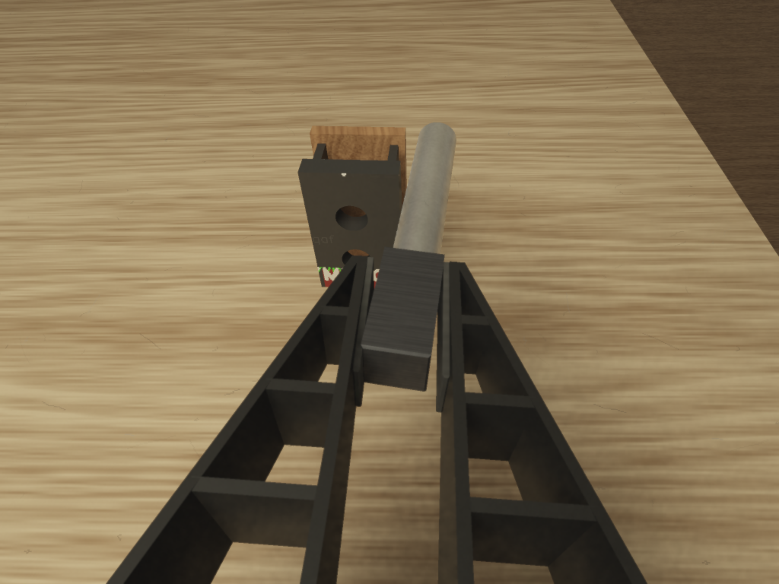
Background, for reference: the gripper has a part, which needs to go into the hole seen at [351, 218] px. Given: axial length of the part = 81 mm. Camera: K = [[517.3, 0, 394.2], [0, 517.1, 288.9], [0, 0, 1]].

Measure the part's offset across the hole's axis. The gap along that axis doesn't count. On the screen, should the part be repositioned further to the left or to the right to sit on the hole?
It should be repositioned further to the left.
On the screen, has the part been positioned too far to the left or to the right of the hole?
It has been positioned too far to the right.
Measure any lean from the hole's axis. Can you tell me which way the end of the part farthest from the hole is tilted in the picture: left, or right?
Left
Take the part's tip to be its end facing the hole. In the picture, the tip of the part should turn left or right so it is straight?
left
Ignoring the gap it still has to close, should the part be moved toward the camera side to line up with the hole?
No
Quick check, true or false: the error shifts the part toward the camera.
True
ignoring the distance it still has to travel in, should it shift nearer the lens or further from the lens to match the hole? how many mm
further from the lens, 38 mm
